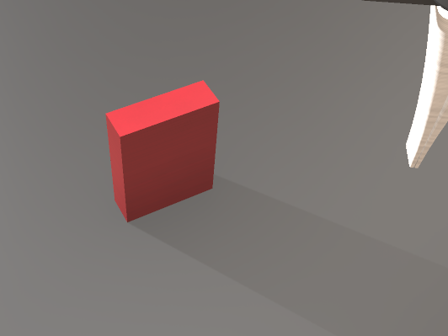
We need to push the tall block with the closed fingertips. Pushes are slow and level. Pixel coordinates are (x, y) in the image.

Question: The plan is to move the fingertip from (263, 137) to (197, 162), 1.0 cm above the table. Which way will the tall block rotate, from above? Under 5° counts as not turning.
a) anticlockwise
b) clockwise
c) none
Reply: c
